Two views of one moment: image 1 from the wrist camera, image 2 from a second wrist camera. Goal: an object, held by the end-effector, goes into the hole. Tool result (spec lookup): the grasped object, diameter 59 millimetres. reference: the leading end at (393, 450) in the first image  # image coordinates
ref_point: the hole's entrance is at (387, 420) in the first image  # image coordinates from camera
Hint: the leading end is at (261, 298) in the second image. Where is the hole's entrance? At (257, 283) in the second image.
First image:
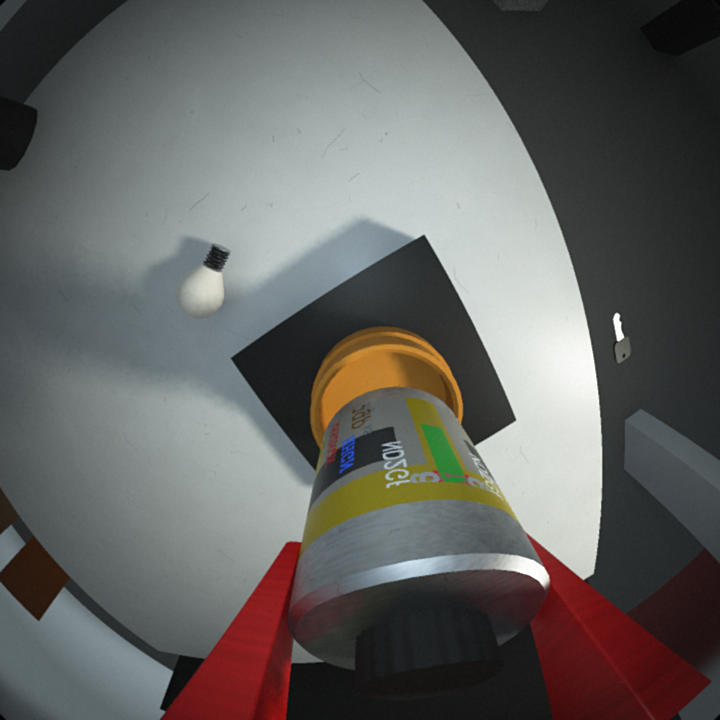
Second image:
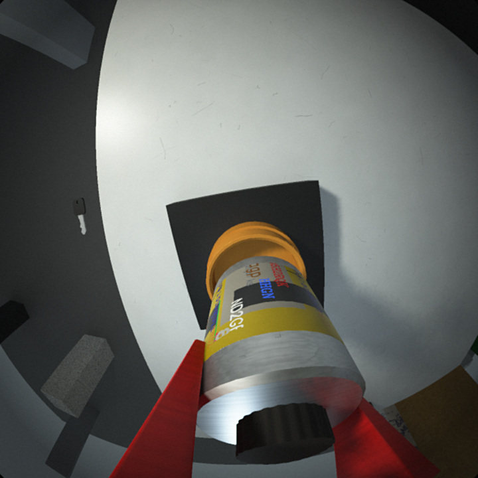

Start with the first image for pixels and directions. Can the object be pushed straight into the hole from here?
Yes. It's lined up and straight, so guide it straight in.
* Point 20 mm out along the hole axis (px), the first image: (391, 441)
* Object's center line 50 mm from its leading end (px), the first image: (408, 540)
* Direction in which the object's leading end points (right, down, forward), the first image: [0.00, -0.27, 0.96]
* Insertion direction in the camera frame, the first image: [0.00, -0.27, 0.96]
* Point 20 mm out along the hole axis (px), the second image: (259, 298)
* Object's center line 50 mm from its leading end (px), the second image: (271, 358)
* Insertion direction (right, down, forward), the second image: [0.00, -0.27, 0.96]
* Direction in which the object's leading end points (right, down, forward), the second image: [0.00, -0.27, 0.96]
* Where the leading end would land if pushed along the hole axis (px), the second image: (258, 281)
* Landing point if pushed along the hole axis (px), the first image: (388, 424)

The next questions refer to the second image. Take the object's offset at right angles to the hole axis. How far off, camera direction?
2.1 mm too close to the camera.

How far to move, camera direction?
2.1 mm away from the camera.

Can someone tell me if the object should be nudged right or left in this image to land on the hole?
It should be nudged left.

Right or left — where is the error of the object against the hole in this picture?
Right
